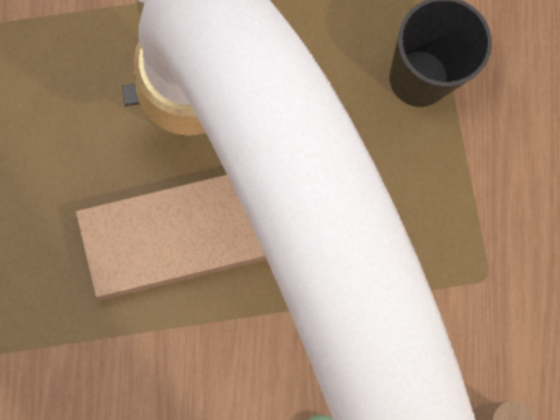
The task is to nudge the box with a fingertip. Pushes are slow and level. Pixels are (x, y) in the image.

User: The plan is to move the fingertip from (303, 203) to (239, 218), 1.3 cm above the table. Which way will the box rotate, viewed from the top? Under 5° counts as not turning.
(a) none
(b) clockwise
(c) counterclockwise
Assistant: a
